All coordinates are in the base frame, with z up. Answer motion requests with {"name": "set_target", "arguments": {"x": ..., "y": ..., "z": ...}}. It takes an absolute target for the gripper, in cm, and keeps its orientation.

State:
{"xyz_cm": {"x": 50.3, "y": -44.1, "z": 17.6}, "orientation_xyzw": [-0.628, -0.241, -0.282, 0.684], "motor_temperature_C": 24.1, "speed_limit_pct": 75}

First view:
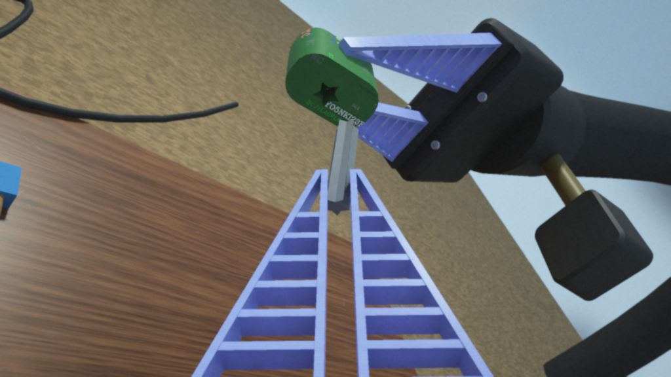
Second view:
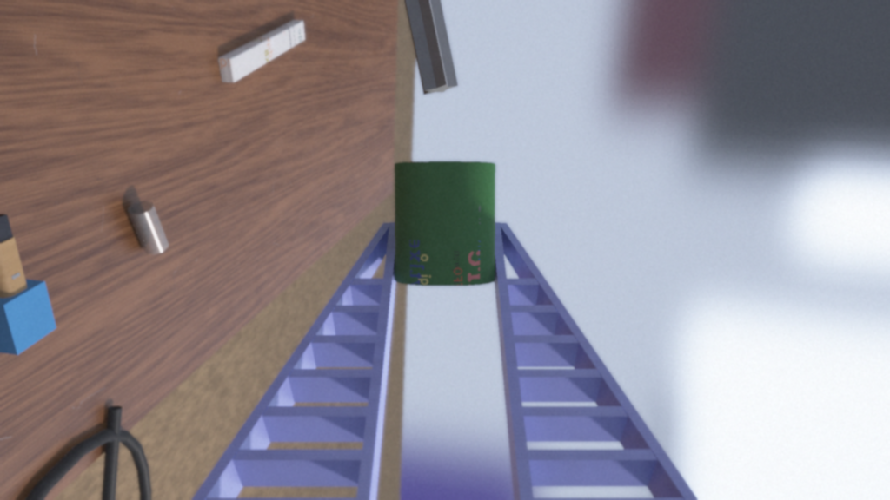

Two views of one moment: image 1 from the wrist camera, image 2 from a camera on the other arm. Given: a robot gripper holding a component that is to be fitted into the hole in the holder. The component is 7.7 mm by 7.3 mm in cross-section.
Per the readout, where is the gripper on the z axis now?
17.6
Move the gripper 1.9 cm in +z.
{"name": "set_target", "arguments": {"x": 50.3, "y": -44.1, "z": 19.5}}
